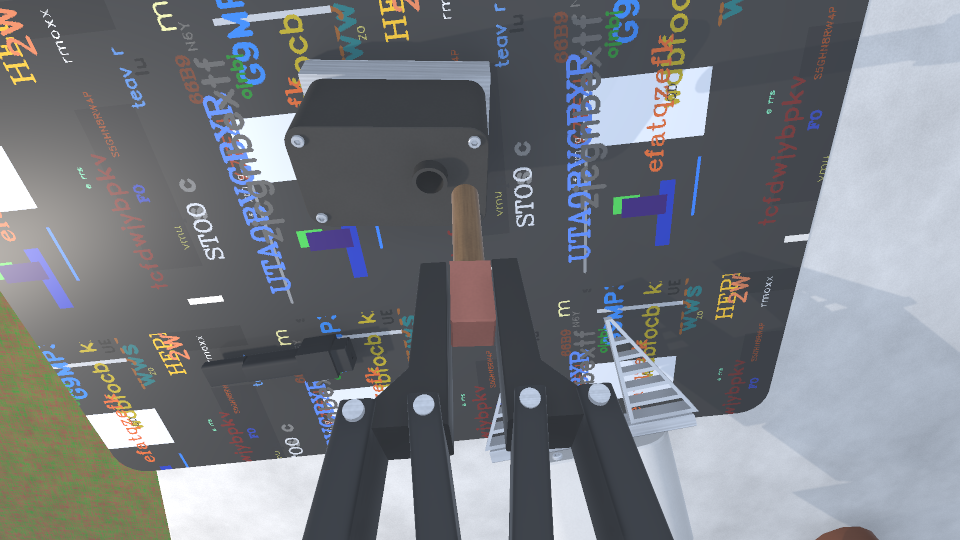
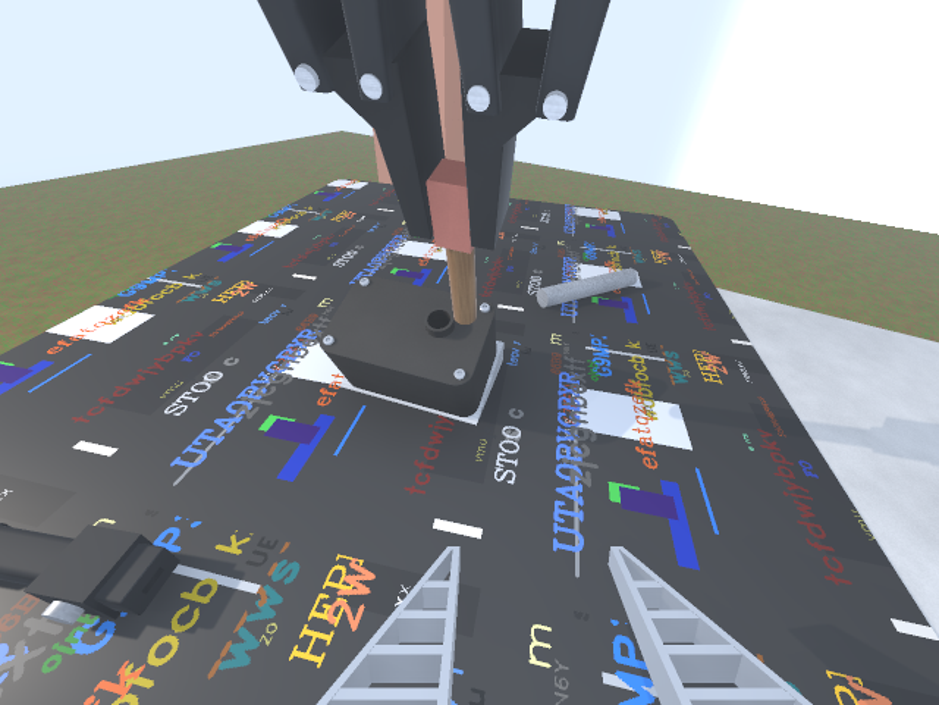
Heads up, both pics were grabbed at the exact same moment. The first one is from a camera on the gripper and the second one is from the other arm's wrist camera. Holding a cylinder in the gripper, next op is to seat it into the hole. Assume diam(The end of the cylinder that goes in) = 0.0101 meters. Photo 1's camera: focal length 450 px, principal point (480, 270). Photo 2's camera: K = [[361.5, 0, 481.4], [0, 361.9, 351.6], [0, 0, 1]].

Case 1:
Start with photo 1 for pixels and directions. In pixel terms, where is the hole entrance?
(429, 182)
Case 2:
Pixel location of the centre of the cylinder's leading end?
(464, 195)
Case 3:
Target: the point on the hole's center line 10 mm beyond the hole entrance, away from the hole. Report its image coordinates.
(428, 199)
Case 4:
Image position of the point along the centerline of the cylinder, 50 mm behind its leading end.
(470, 295)
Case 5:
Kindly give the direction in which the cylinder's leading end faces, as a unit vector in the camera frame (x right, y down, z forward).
[-0.06, -0.71, 0.70]
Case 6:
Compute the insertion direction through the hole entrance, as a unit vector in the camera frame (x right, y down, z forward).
[-0.03, -0.74, 0.67]
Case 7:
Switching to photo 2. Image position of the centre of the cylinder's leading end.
(465, 315)
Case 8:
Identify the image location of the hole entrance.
(438, 319)
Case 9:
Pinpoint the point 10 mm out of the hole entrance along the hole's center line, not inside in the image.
(435, 305)
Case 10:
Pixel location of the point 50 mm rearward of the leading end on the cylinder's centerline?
(457, 216)
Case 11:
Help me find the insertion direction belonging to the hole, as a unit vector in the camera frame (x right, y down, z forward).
[0.05, 0.51, 0.86]
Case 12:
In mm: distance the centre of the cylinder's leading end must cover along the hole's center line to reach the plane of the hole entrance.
7.7 mm
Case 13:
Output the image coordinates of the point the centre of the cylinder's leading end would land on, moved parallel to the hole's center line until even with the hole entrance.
(466, 325)
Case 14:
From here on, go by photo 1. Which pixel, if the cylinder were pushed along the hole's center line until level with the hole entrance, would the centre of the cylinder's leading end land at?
(464, 182)
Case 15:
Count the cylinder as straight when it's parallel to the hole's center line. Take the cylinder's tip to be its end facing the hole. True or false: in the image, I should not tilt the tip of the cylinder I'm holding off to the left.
True
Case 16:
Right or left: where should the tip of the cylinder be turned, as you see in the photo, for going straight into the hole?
right
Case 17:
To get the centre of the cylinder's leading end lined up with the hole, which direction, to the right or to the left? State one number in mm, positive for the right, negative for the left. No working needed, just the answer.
-13.5
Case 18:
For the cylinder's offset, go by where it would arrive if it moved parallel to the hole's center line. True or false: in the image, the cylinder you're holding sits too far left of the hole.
False
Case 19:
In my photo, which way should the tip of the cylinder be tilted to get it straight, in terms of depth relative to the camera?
Toward the camera
